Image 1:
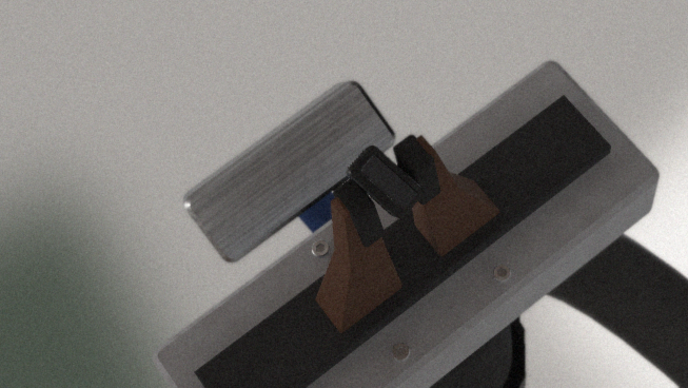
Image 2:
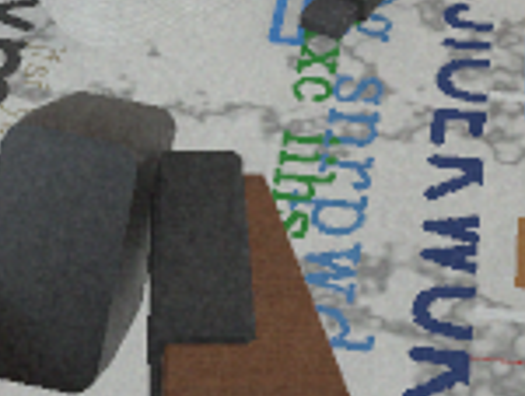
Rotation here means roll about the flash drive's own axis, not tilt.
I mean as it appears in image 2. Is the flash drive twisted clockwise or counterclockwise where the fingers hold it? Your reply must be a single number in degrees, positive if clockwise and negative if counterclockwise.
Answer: +12
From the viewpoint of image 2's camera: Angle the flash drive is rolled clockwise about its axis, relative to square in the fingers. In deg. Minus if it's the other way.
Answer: +12
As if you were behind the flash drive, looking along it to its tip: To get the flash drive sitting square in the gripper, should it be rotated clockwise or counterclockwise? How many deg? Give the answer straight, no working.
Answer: 12° counterclockwise
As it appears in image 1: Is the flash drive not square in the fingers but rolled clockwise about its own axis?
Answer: no
